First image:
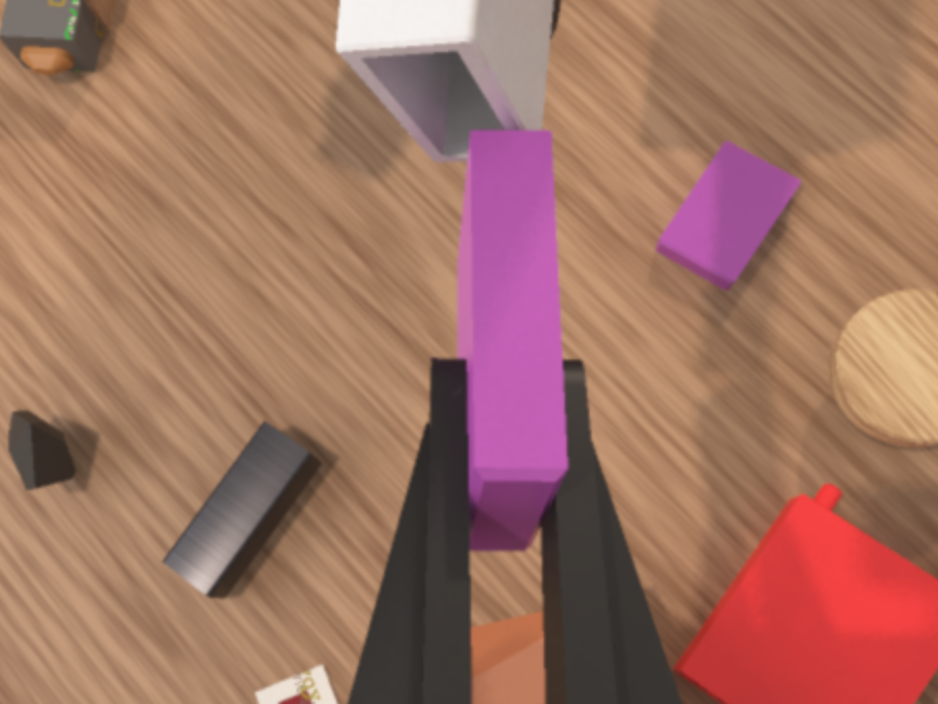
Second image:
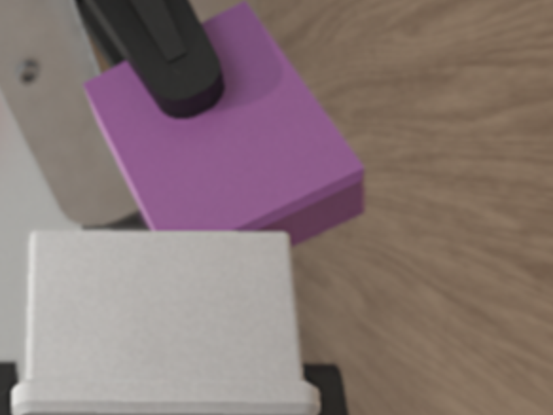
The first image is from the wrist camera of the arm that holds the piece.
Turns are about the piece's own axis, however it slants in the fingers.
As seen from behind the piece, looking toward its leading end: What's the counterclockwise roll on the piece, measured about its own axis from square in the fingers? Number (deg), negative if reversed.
0

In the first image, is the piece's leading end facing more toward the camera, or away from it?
away

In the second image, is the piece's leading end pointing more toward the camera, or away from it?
toward
